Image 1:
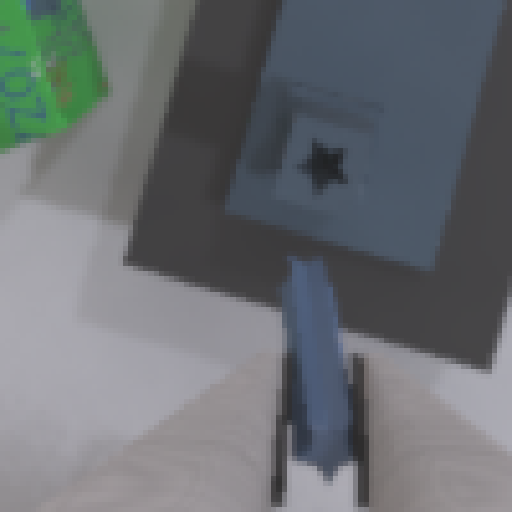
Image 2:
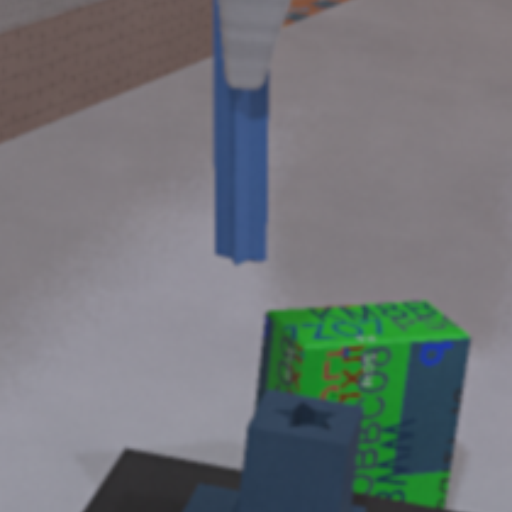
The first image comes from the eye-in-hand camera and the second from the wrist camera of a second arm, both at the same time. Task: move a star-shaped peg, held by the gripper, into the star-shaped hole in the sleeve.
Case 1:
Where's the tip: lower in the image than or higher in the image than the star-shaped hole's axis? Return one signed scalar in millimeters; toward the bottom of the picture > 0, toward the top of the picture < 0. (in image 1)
11.3

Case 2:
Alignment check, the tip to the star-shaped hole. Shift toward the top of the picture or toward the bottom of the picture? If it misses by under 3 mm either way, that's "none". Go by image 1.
Up

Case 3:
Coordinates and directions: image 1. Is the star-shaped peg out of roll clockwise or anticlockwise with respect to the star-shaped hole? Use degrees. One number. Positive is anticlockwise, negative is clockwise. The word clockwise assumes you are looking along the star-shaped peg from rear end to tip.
14.6

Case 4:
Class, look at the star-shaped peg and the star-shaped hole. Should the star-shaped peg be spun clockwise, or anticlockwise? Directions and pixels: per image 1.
clockwise

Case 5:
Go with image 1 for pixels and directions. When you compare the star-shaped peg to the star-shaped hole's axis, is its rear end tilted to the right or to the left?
Right

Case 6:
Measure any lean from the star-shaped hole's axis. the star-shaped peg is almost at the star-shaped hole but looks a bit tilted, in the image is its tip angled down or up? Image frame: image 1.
its tip is angled up.

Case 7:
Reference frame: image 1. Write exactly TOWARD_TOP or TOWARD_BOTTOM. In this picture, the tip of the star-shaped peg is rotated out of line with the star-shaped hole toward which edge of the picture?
TOWARD_TOP

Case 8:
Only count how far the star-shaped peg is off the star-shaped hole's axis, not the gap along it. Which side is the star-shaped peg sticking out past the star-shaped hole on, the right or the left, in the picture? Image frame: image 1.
left
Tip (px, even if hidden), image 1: (305, 277)
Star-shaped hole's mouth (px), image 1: (323, 166)
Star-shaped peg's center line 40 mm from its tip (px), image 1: (325, 424)
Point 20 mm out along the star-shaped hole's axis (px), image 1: (323, 195)
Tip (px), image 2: (242, 256)
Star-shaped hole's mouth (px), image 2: (306, 416)
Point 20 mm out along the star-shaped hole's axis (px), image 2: (322, 286)
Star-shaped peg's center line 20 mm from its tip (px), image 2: (243, 121)
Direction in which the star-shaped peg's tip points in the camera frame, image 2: [0.02, 0.89, 0.45]
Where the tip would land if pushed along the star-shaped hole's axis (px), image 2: (227, 403)
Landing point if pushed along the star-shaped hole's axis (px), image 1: (308, 234)

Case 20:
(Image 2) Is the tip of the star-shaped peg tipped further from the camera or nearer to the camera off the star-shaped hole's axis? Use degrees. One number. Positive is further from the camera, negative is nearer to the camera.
5.0

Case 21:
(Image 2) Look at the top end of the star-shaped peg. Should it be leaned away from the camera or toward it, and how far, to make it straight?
Away from the camera, 5.0 degrees

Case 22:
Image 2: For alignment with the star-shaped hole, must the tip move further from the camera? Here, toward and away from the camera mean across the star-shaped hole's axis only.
No
